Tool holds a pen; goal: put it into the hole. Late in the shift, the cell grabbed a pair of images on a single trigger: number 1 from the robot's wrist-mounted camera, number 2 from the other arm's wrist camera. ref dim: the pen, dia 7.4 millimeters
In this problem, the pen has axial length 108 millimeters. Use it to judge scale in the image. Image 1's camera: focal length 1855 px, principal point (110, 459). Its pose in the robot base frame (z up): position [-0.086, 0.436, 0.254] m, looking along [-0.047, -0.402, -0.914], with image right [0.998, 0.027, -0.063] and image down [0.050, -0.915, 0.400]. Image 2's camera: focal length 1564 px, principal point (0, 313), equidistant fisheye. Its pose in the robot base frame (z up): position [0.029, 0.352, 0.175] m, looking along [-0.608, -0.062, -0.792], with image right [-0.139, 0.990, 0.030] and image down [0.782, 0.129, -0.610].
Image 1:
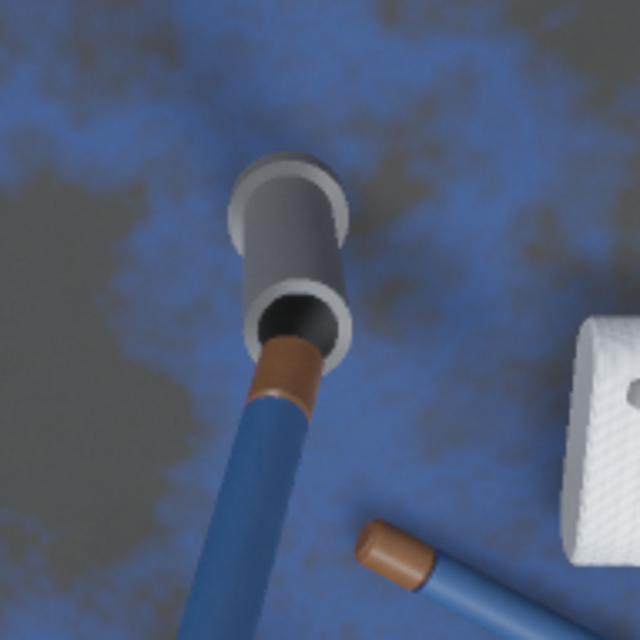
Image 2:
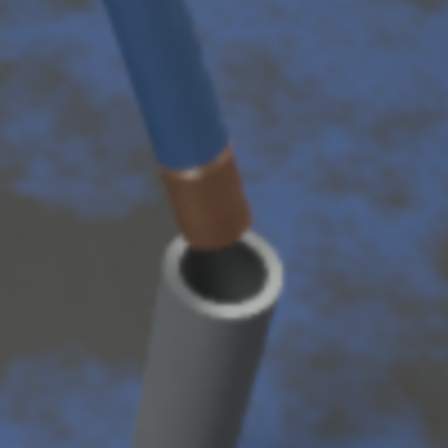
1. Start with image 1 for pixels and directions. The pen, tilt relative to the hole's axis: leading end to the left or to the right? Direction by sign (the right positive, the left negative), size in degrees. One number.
13
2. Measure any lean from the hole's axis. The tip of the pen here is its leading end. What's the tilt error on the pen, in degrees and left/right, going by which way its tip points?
13° right
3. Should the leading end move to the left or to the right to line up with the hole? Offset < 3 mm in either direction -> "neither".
neither
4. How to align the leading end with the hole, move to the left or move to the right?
Right
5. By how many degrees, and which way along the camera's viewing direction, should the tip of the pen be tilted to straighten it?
21° away from the camera
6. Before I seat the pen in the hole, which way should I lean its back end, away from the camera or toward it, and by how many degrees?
Toward the camera, by 21 degrees.
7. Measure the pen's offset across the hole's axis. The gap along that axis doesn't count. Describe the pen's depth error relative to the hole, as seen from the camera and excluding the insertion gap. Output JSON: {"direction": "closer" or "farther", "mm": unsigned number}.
{"direction": "farther", "mm": 1}
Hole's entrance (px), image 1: (297, 331)
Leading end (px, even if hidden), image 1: (293, 355)
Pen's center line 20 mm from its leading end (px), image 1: (259, 480)
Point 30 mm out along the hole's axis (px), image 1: (306, 431)
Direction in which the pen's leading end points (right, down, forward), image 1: [0.25, -0.70, 0.67]
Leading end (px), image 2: (218, 233)
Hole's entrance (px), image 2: (223, 269)
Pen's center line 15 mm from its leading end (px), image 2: (181, 112)
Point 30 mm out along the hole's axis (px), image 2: (269, 57)
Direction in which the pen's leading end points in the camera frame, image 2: [0.32, 0.74, 0.59]
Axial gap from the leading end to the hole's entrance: 5 mm
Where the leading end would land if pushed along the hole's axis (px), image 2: (212, 263)
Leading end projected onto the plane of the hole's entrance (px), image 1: (292, 340)
